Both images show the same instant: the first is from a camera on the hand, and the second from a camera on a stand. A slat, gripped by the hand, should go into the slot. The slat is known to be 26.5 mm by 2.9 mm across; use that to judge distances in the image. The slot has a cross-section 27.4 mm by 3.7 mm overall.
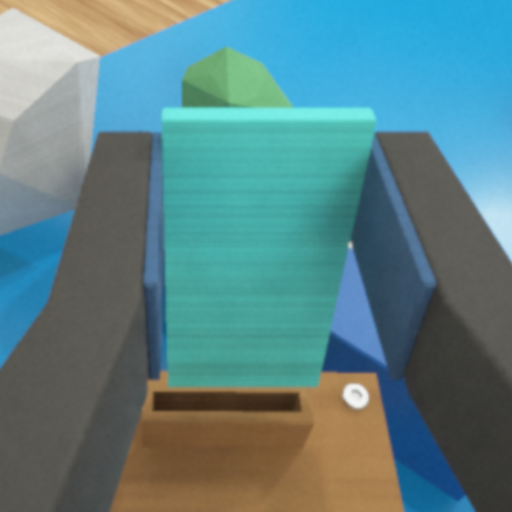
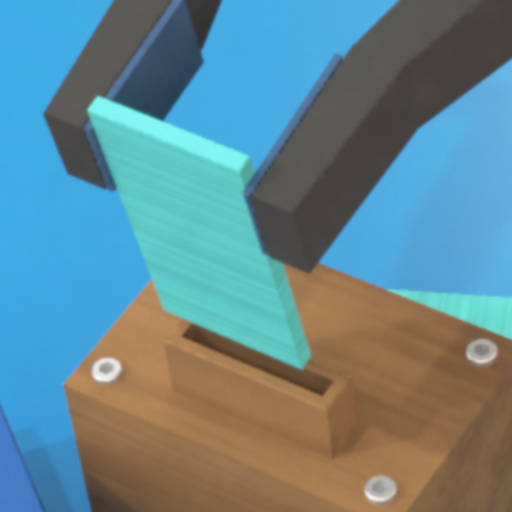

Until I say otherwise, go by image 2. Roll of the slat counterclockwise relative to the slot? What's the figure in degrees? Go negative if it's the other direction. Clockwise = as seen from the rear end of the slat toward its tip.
0.0

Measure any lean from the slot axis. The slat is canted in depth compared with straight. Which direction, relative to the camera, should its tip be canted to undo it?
Toward the camera

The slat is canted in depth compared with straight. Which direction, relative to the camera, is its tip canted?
Away from the camera

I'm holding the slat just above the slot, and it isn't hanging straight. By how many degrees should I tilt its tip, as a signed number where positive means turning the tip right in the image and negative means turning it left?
-5.8°

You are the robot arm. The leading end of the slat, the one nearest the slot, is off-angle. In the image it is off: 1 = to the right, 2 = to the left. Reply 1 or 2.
1
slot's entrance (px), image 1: (226,401)
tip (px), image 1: (242,381)
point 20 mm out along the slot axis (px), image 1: (235,352)
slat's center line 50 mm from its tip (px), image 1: (264,155)
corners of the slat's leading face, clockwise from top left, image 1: (168,374), (315,374), (317,387), (167,387)
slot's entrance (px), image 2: (256,358)
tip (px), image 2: (236,333)
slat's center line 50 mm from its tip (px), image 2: (176,157)
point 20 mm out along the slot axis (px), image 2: (245,275)
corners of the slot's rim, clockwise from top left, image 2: (193,321), (334,380), (322,396), (180,336)
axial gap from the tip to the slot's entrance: 6.2 mm
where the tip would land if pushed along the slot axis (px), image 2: (240,358)
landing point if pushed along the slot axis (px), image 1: (239,395)

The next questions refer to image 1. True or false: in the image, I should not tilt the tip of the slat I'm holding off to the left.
False

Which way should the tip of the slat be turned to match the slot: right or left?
Left
